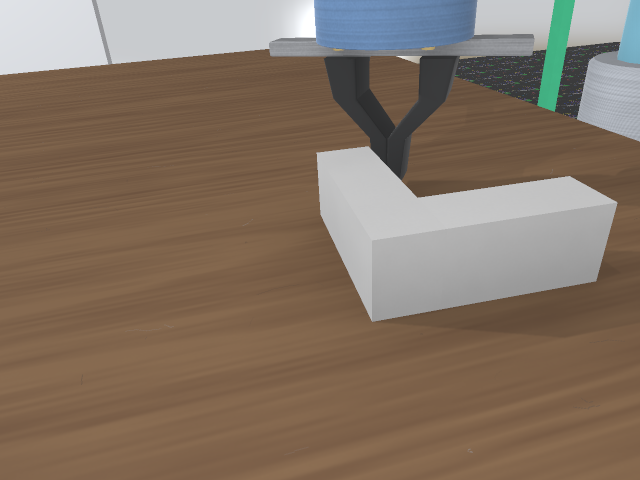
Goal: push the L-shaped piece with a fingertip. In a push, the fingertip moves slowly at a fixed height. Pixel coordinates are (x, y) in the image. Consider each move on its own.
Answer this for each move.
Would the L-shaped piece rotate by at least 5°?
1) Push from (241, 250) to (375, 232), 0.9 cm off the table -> Yes.
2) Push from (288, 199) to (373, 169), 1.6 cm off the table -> Yes.
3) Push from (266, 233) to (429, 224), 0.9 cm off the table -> Yes.
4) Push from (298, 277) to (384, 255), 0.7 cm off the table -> No.
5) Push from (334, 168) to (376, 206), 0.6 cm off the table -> No.
